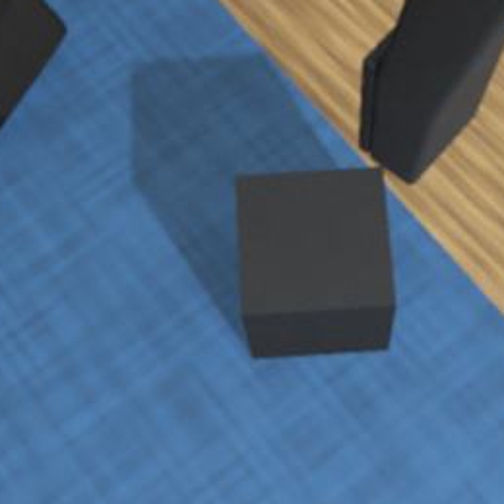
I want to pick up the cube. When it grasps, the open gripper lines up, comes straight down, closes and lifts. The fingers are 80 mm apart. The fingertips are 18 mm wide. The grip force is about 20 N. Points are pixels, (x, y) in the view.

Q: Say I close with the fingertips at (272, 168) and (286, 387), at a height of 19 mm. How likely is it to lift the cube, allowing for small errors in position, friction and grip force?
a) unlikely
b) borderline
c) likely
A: c
